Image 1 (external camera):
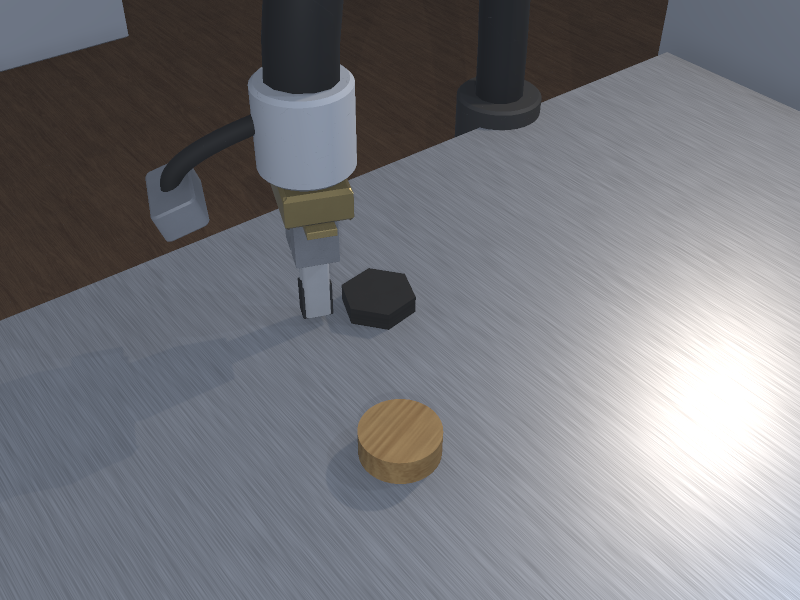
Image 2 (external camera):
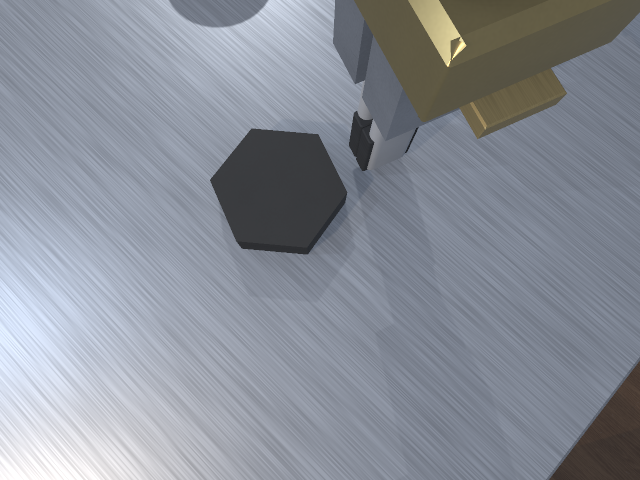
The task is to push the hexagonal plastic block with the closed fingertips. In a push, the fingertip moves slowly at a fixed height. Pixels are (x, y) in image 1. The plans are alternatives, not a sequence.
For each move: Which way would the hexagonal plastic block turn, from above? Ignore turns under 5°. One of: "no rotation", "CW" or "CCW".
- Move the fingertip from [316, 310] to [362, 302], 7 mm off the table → no rotation
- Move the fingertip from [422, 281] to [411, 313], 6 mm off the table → CW
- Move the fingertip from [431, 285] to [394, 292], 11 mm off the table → no rotation
